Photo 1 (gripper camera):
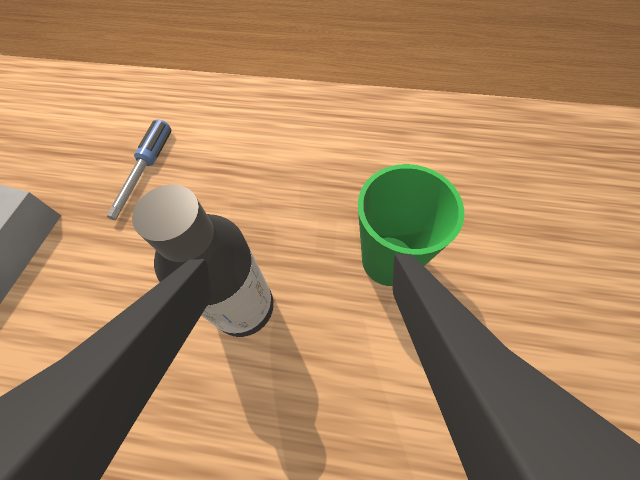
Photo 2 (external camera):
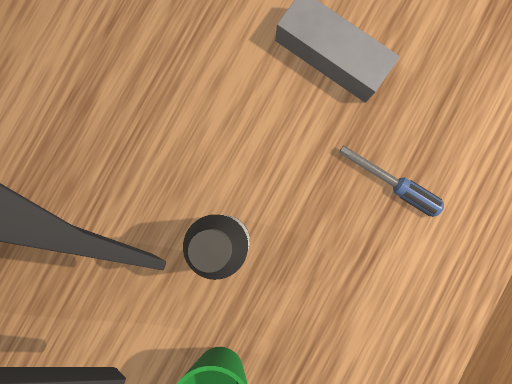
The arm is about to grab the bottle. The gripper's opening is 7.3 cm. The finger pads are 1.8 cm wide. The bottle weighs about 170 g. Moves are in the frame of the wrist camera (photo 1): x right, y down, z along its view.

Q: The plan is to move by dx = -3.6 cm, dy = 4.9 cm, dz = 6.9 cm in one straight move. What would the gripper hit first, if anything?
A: Nothing
